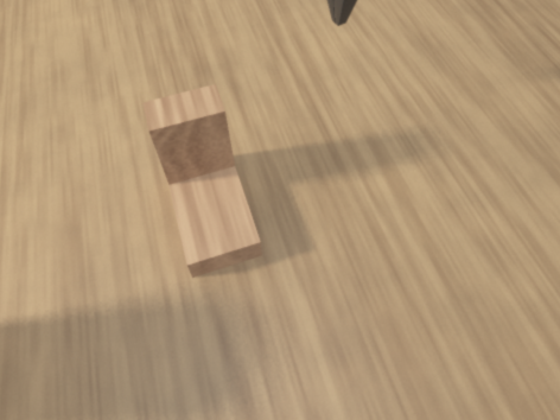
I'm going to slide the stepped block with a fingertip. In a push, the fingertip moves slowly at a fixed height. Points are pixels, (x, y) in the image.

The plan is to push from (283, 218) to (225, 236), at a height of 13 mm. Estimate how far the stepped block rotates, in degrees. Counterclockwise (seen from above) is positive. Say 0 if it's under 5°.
-23
